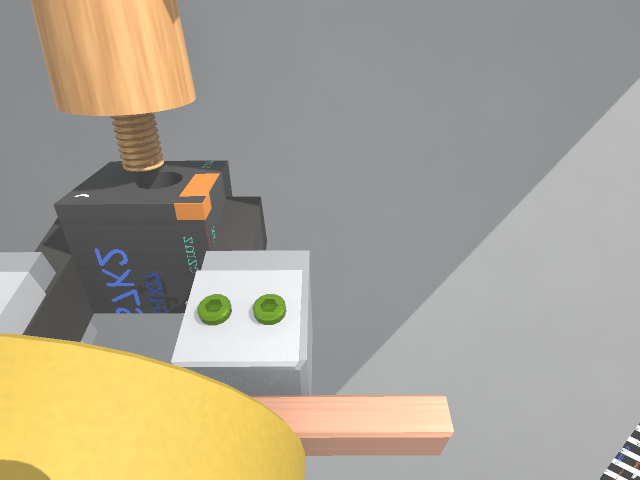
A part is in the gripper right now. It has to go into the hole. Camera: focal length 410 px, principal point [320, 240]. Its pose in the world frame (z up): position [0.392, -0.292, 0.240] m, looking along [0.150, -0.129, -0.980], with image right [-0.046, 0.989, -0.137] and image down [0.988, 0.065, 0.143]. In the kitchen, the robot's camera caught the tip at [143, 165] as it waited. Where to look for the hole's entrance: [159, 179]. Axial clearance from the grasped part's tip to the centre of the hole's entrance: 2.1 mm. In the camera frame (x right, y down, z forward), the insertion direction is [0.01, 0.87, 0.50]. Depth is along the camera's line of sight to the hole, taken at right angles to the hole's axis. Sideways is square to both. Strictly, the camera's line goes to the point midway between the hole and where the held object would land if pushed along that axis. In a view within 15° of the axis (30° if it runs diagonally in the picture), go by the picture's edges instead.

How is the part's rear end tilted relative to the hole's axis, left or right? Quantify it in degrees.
1 degree right

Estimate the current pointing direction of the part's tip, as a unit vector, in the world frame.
[0.93, -0.01, -0.37]

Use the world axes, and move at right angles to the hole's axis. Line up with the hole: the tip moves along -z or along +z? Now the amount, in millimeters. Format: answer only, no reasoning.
1.9 mm +z

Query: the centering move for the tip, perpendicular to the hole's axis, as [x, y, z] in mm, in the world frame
[0.8, 3.8, 1.9]

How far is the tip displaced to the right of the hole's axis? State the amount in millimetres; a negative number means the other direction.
-2.2

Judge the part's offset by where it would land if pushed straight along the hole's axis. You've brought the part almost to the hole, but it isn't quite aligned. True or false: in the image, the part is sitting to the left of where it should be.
True

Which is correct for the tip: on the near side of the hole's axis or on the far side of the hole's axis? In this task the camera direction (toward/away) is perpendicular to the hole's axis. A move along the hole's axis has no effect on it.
far side
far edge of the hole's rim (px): [157, 172]
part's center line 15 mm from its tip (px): [126, 86]
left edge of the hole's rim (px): [134, 183]
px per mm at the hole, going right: 5.4
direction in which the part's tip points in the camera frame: [-0.01, 0.87, 0.50]
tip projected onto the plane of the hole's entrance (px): [146, 175]
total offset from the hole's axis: 4.4 mm
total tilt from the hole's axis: 1 degree
